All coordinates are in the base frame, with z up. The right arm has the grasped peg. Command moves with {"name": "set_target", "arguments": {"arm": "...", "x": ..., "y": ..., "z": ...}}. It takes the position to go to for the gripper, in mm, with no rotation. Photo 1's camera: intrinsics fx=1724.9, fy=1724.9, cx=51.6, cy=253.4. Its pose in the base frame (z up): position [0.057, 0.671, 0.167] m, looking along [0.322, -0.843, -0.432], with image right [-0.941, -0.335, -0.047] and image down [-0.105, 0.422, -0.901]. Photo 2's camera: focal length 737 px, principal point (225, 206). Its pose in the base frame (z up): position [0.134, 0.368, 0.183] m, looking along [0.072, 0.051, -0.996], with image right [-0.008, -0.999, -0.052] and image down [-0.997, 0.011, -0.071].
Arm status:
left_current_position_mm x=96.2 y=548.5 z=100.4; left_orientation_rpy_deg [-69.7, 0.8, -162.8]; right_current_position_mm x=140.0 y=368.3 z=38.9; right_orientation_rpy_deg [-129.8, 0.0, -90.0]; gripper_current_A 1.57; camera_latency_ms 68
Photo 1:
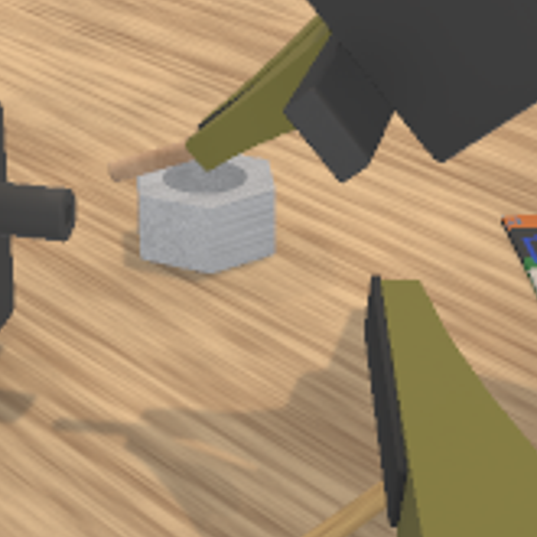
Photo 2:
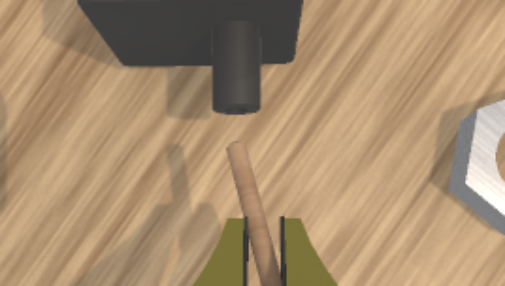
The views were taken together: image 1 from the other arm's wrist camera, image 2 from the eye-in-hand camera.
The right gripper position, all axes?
x=140.0 y=368.3 z=38.9
